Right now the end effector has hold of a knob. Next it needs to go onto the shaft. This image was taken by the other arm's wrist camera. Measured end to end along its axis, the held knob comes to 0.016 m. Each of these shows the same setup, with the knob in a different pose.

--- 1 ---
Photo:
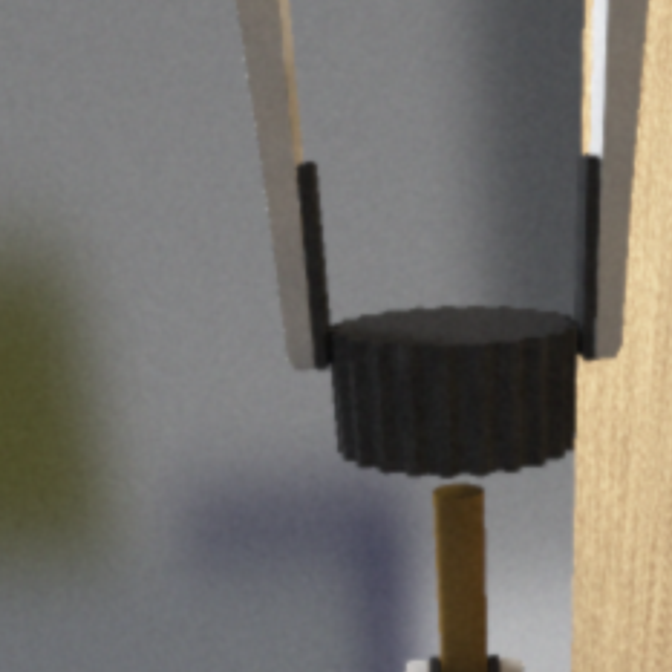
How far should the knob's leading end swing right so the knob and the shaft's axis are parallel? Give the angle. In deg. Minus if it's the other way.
0
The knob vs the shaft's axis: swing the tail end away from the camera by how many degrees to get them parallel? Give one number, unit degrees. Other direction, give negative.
0
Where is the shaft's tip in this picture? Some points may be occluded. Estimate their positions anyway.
(458, 490)

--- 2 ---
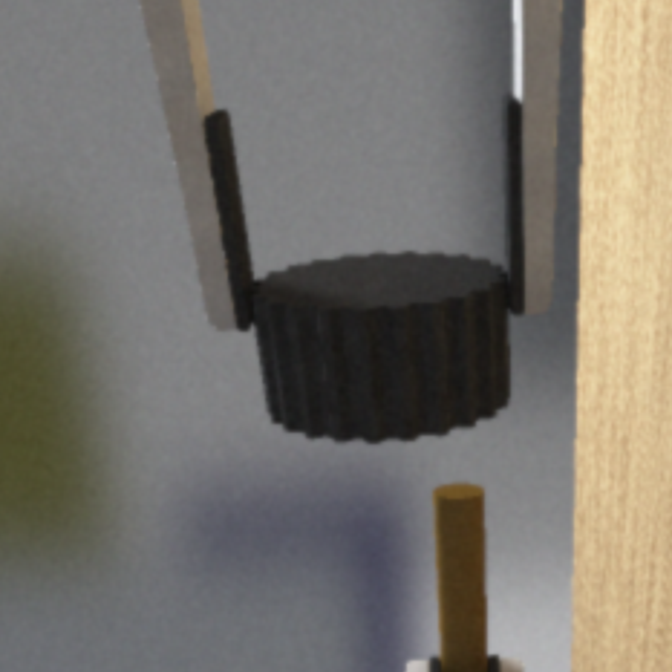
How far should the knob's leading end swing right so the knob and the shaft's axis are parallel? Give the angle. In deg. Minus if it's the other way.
-1
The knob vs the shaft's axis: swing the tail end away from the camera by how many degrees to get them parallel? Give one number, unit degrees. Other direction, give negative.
+5
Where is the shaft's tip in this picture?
(458, 490)

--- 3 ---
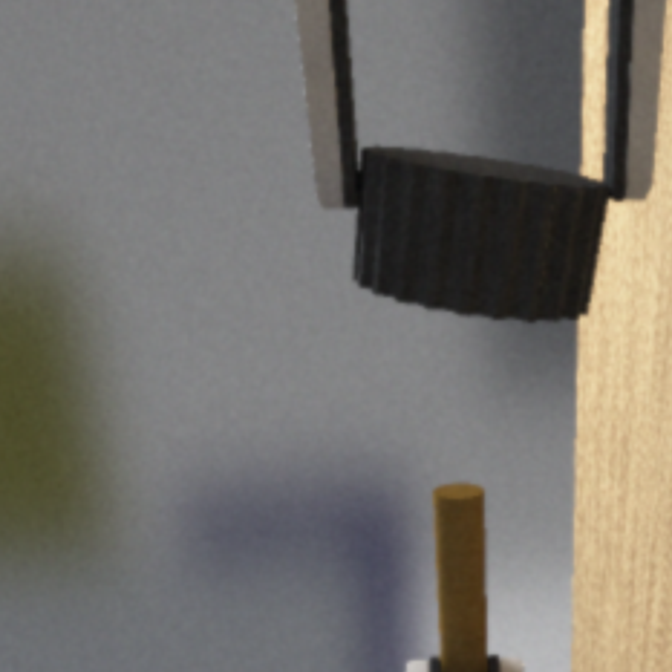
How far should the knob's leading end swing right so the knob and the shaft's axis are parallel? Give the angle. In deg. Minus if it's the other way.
+9
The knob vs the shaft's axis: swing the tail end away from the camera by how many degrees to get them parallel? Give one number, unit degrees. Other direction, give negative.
+2
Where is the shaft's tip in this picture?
(458, 490)
